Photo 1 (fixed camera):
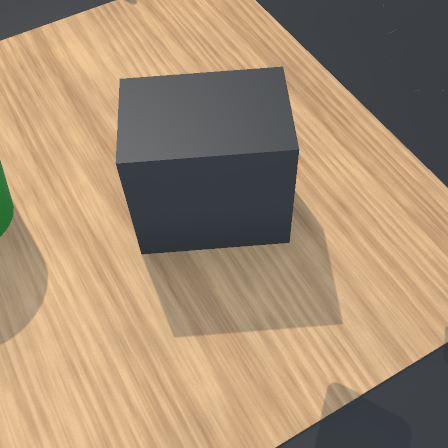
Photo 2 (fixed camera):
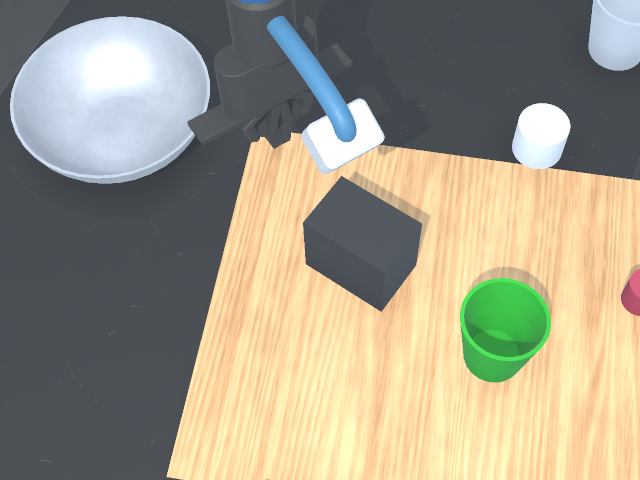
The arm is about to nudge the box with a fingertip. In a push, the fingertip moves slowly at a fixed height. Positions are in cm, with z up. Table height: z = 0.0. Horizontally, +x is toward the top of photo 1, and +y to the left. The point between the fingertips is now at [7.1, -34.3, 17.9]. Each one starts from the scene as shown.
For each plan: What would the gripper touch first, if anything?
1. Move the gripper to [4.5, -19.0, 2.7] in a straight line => The box
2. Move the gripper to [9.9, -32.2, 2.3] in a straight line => The box
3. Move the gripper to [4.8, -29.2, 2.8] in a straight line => The box
